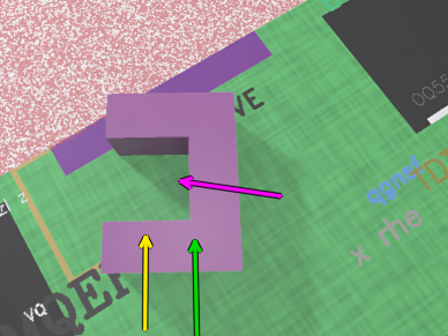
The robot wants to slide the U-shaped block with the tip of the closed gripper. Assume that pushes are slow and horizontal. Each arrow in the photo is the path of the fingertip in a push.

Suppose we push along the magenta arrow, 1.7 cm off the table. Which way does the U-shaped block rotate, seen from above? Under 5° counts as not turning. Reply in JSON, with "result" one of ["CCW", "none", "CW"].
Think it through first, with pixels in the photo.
The push goes from (280, 196) to (181, 181).
In the photo, it goes mostly left.
The center of mass is at (182, 183).
The push's line passes through the center of mass.
Pushing left, through the center of mass, slides it with almost no turn.
Answer: {"result": "none"}
